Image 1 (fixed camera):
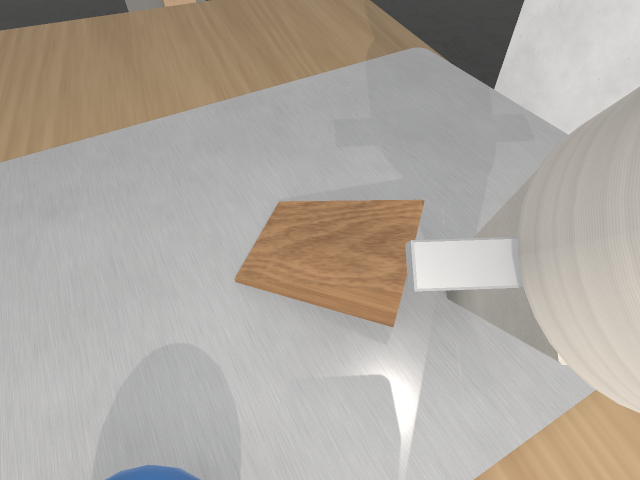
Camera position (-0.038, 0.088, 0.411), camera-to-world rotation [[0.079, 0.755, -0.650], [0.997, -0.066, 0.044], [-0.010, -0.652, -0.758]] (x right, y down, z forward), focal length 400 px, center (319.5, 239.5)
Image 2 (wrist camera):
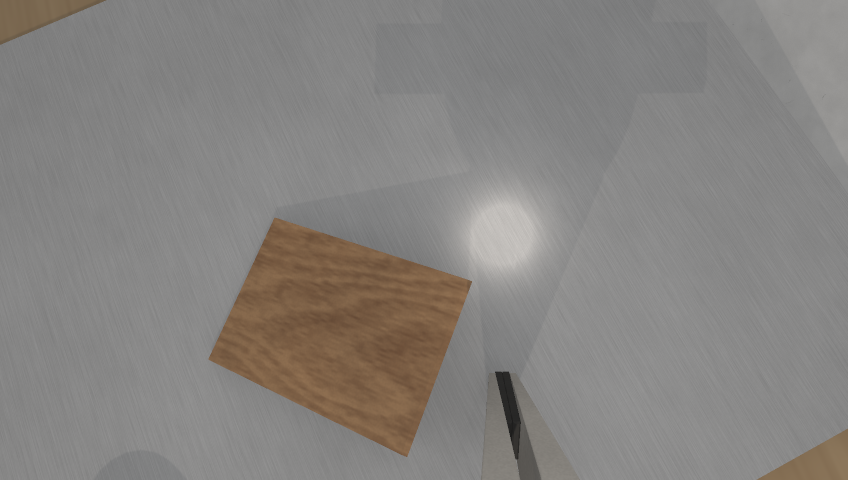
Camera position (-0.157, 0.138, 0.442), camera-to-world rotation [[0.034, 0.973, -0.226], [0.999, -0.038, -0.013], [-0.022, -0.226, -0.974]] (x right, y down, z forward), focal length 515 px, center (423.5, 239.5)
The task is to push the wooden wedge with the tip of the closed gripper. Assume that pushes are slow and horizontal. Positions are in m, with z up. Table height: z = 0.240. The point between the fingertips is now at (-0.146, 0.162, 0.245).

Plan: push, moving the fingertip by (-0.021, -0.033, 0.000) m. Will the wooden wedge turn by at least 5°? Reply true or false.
true
